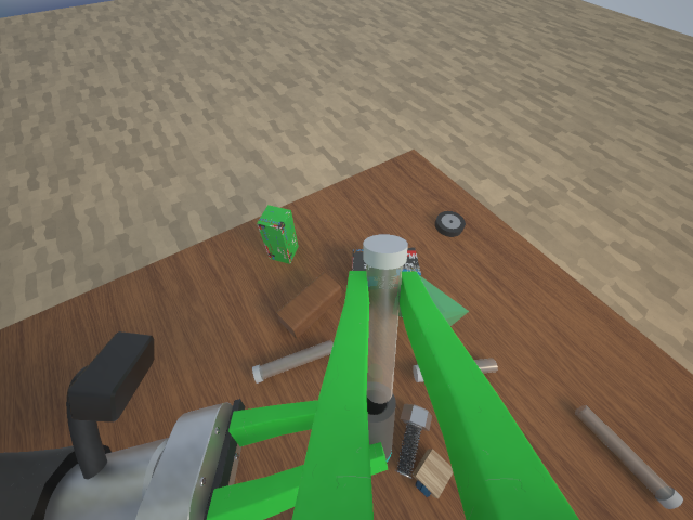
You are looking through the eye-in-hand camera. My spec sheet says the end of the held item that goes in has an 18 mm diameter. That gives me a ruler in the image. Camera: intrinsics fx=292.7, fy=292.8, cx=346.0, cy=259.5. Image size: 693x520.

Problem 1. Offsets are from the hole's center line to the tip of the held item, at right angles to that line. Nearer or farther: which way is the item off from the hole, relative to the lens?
Farther
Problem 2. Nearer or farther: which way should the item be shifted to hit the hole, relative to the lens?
Nearer
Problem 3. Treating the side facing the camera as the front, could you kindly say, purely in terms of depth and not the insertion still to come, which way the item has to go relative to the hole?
Toward the front
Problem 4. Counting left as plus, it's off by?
-3.6 mm
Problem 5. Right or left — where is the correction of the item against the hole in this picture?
Left
